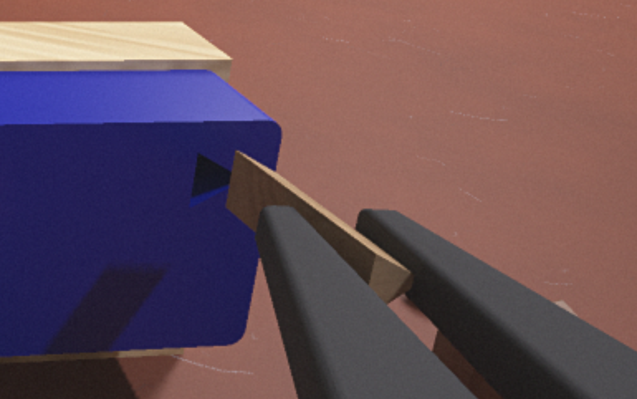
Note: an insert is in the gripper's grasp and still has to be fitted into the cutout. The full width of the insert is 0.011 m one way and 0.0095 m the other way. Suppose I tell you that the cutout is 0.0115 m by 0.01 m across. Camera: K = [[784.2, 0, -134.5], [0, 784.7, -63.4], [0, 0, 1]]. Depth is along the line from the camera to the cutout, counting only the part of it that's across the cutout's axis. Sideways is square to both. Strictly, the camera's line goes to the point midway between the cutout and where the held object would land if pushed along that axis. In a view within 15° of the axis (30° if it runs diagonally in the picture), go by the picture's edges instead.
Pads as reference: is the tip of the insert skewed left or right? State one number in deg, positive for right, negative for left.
-13
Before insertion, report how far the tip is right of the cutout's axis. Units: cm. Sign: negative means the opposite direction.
0.49
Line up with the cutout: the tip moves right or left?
Left
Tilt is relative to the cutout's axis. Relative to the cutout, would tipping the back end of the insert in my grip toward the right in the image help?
No
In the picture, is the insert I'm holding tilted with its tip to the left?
Yes
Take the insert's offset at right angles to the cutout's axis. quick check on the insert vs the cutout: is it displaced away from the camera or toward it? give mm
toward the camera, 2.0 mm
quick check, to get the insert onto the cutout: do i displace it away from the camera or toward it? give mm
away from the camera, 2.0 mm
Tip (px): x=246, y=177
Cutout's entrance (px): x=210, y=180
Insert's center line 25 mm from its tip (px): x=367, y=270
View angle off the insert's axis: 49°
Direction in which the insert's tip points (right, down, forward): [-0.23, -0.24, 0.94]
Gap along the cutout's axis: 0.70 cm
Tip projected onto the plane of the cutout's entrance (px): x=224, y=155
